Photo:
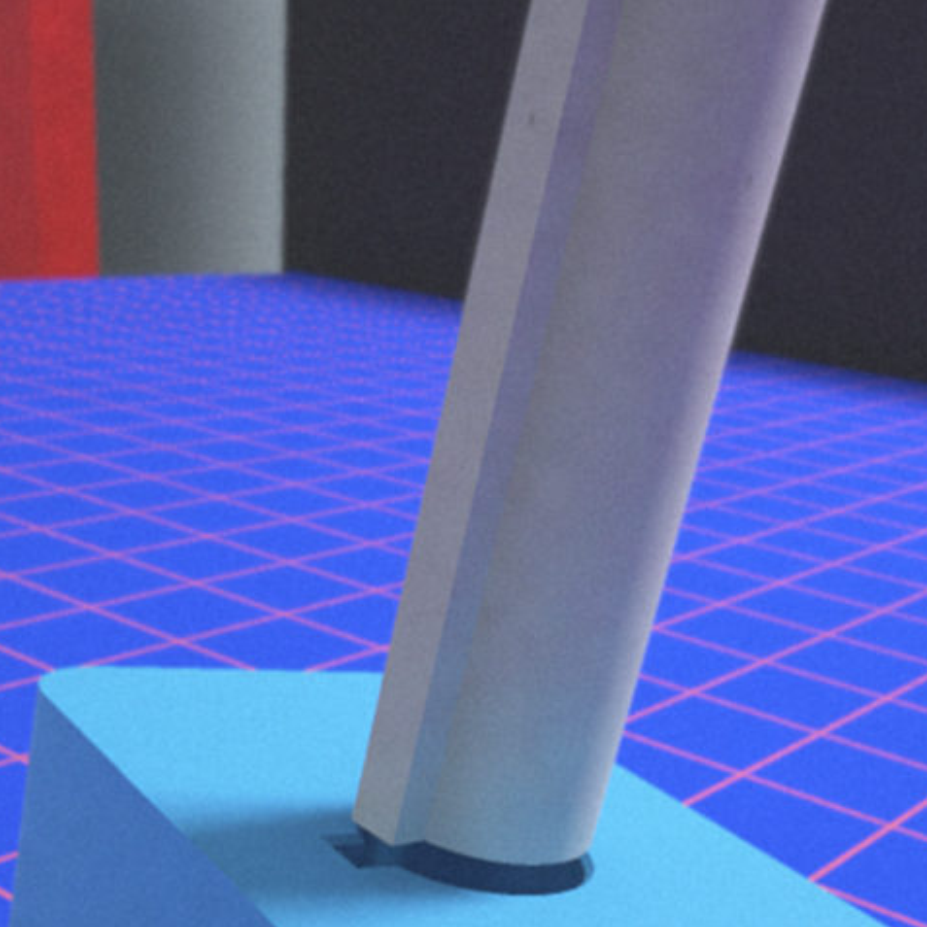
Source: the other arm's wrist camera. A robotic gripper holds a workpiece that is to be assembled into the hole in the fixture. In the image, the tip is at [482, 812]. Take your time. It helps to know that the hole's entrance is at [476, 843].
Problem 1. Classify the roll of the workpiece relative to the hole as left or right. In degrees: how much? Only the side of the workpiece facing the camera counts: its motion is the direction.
12.3° right
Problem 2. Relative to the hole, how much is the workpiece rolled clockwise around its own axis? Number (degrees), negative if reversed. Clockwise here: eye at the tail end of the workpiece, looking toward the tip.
-12.3
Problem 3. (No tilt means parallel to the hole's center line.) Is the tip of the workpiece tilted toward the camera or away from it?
away
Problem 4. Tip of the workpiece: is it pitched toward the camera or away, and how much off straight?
Away, 2.5°
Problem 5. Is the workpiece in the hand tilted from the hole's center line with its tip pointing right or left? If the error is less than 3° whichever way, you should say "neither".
neither
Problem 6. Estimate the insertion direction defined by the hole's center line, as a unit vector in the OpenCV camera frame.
[-0.21, 0.94, 0.28]
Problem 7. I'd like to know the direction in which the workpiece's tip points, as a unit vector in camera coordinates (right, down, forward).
[-0.24, 0.92, 0.32]
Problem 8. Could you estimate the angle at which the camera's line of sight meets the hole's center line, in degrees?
69.3
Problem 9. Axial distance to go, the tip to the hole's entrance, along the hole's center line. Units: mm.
3 mm
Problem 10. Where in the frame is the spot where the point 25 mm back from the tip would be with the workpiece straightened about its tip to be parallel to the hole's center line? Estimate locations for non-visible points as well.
[541, 534]
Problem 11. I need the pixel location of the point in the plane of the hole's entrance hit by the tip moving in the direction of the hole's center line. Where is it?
[476, 843]
